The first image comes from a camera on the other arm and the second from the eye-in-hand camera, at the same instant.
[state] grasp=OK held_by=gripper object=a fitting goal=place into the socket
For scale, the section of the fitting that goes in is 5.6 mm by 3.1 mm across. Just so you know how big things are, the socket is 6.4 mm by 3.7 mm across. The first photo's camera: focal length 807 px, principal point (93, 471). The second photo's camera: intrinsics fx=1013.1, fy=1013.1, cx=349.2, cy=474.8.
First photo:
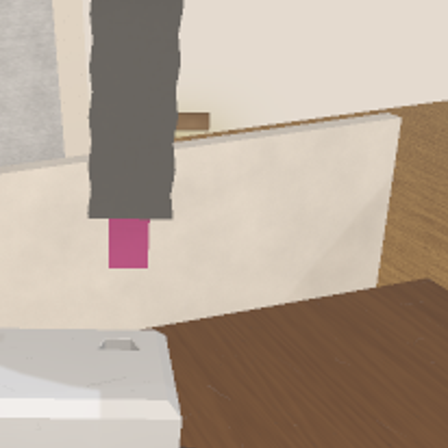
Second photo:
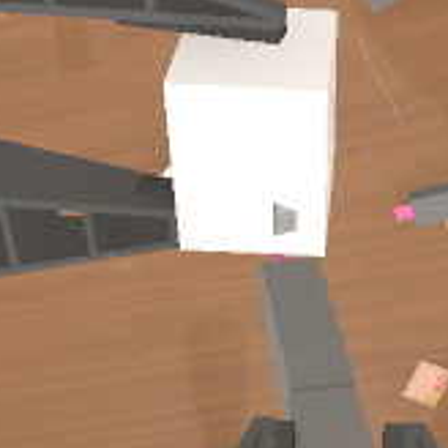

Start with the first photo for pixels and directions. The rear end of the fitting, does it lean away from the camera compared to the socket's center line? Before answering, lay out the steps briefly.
If it were straight, the fitting would be seen about 68° from end-on
It's seen about 82° from end-on
Its rear end leans 82 - 68 = 14° away from the camera, so its tip points towards the camera
Final answer: yes

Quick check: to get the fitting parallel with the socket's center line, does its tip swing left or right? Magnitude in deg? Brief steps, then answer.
Tip at (127, 266)
30 mm back along its center line: (134, 29)
If it were straight, that would be at (139, 29)
The difference has a component of 4.9 px left
At about 8.04 px/mm, that's 4.9 / 8.04 = 0.6 mm
Its rear end leans asin(0.6 / 30) = 1° that way, so its tip points right
Final answer: 1 degree left

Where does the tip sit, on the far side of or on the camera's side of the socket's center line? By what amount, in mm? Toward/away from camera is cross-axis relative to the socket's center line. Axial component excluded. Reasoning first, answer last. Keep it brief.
The first photo: tip at (127, 266), socket at (118, 343)
The second photo: tip at (282, 265), socket at (284, 220)
Let g be the gap along the axis, d the offset away from the first photo's camera, and s the offset to the right in the first photo
s ≈ 0.7 mm
In the first photo it looks 10.9 mm out along the axis: 0.89 g + 0.45 d = 10.9
In the second photo it looks 0.8 mm across the axis (right is positive): 1.0 d + 0.08 s = 0.8
Solving: g = 11.9 mm, d = 0.7 mm
Final answer: 0.7 mm to the far side

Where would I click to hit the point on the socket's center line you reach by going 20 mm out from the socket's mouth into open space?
(124, 211)

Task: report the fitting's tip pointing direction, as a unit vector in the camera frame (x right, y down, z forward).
[-0.01, 0.92, 0.38]

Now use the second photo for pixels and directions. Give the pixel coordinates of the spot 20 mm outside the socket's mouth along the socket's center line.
(273, 292)

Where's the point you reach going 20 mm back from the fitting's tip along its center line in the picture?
(304, 343)

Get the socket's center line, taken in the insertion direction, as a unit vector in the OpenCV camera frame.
[0.04, -0.71, 0.70]

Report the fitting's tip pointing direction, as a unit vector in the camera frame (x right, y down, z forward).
[-0.20, -0.70, 0.68]

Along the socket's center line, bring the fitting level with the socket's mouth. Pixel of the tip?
(289, 225)

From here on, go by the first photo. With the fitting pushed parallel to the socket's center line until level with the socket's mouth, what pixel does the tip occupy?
(123, 341)

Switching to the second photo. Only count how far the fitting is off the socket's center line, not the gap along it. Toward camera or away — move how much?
0.6 mm toward the camera.
